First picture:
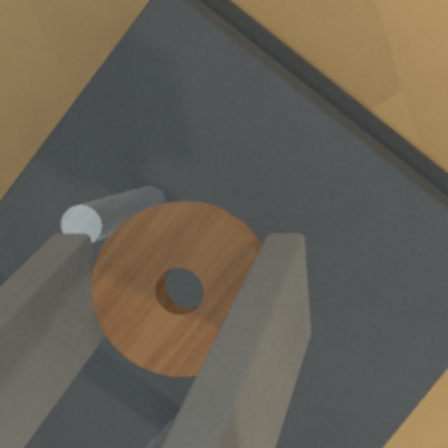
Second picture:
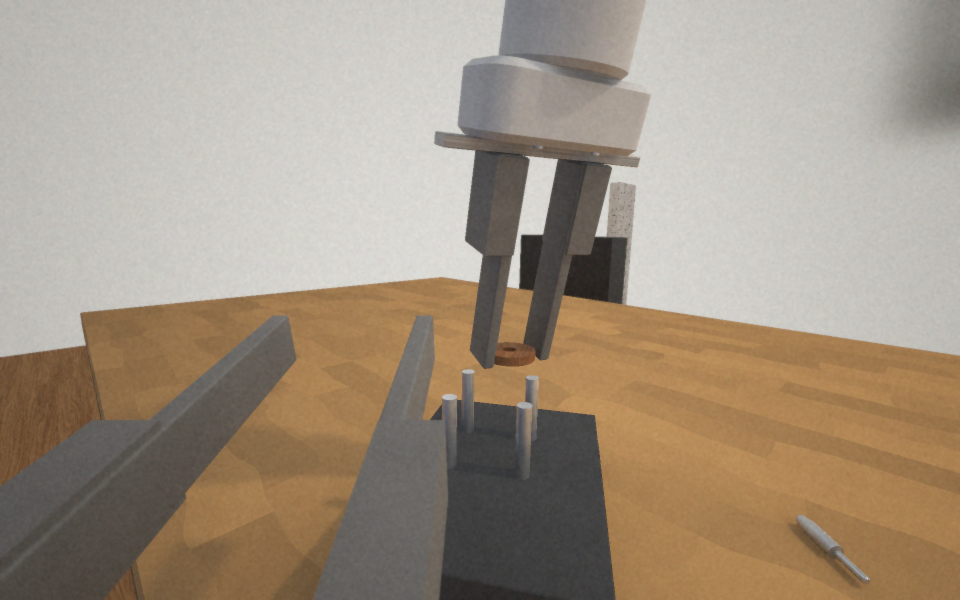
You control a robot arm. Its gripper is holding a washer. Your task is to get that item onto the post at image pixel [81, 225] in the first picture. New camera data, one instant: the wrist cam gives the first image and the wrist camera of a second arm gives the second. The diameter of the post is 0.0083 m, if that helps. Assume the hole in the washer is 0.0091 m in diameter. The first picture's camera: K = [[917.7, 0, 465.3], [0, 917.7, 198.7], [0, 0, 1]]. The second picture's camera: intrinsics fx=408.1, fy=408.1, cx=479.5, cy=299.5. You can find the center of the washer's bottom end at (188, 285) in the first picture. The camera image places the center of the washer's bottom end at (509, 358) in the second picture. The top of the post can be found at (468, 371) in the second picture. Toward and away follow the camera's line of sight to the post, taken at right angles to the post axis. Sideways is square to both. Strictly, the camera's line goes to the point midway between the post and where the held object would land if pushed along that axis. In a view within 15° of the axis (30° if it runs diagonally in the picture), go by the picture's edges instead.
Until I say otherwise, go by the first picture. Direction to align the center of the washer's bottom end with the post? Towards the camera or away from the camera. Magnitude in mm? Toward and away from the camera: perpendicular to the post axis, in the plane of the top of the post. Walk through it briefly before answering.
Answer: The first picture: leading end at (188, 285), post at (81, 225)
The second picture: leading end at (509, 358), post at (468, 371)
Let g be the gap along the axis, d the offset away from the first picture's camera, and s the offset downward in the first picture
s ≈ 19.9 mm
In the first picture it looks -14.3 mm out along the axis: 0.41 g + 0.91 d - 0.11 s = -14.3
In the second picture it looks 8.8 mm out along the axis: 0.94 g - 0.26 d - 0.22 s = 8.8
Solving: g = 9.2 mm, d = -17.5 mm
Answer: 17.5 mm away
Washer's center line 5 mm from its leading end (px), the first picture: (180, 290)
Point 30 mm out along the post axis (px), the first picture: (8, 249)
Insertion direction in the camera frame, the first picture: [0.00, -0.11, 0.99]
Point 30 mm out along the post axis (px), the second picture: (468, 326)
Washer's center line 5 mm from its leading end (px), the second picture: (509, 350)
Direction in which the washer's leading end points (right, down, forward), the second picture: [-0.02, 0.98, 0.18]
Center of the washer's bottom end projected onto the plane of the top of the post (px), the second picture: (508, 371)
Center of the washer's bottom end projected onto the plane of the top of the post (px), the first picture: (202, 276)
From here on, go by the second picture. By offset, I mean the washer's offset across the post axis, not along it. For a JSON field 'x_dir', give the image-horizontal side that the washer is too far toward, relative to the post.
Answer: right
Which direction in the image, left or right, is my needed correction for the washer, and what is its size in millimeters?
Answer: Left, 26.4 mm
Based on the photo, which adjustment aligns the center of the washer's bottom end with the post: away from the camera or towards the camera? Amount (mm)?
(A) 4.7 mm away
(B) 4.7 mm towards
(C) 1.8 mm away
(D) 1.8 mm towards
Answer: D
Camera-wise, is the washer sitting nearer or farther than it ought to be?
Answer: farther
